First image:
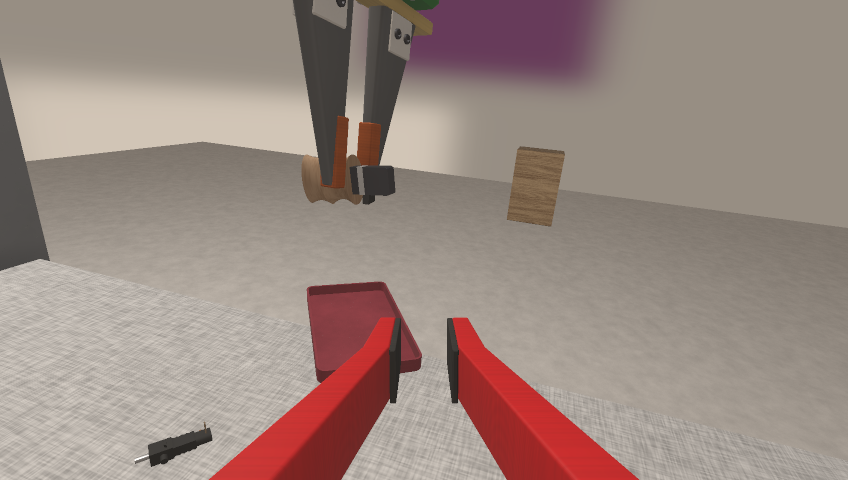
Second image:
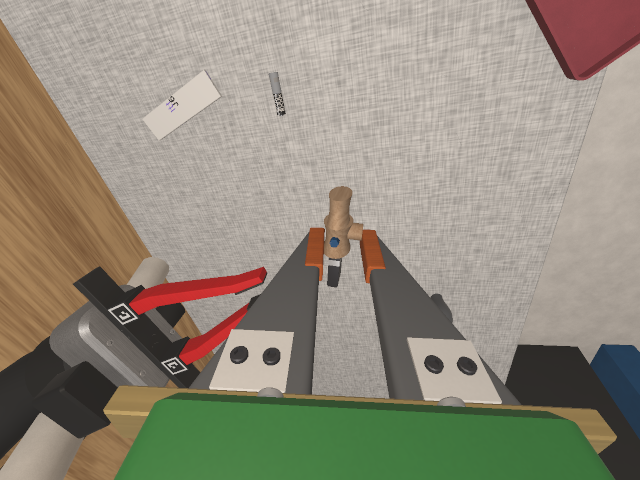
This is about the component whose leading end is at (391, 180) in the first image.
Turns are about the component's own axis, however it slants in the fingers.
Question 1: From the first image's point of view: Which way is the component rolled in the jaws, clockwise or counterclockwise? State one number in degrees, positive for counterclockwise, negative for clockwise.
+9

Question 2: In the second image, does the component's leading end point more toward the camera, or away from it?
away

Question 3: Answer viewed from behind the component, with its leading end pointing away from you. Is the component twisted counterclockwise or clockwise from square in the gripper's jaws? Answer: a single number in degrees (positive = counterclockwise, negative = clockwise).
-9

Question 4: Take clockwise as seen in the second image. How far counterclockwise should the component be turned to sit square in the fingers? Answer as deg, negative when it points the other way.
+9
